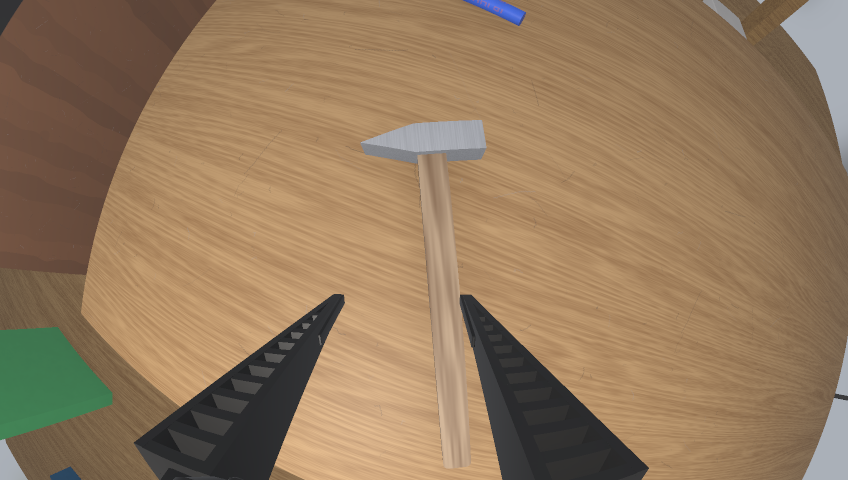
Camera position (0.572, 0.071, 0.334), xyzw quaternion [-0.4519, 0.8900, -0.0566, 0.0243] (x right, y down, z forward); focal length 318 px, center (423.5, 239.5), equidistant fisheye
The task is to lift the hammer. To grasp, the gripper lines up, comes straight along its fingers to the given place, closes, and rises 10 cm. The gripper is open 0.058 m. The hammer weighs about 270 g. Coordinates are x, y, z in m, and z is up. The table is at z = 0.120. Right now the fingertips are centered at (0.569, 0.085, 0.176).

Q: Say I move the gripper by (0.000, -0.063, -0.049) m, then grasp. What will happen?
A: A finger hits the hammer on the way in.

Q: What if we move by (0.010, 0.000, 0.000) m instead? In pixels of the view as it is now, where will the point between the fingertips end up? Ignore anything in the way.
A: (389, 283)

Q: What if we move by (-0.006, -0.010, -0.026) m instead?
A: (424, 295)

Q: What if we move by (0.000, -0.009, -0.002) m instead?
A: (416, 288)

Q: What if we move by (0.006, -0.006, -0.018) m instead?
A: (405, 282)

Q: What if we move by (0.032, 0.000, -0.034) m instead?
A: (374, 253)

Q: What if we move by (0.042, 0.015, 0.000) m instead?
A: (331, 249)

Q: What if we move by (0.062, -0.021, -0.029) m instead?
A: (373, 194)

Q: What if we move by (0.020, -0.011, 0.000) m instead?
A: (395, 254)
